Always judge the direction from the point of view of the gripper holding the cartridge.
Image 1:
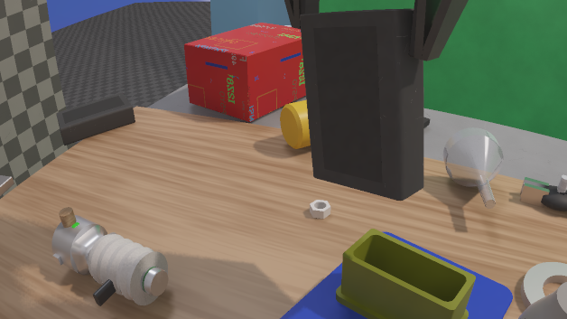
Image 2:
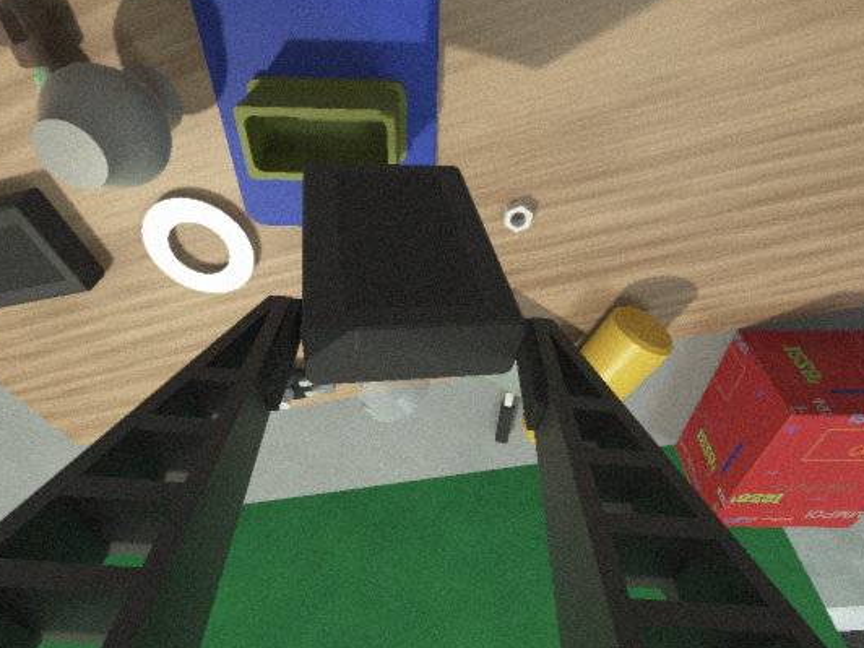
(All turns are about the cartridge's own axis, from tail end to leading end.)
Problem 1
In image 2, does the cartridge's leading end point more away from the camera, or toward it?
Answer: away

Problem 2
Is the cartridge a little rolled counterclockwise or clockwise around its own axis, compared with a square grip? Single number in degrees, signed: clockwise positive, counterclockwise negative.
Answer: 1

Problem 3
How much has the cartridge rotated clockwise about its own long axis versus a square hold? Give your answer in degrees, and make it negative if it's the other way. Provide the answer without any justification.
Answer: 1
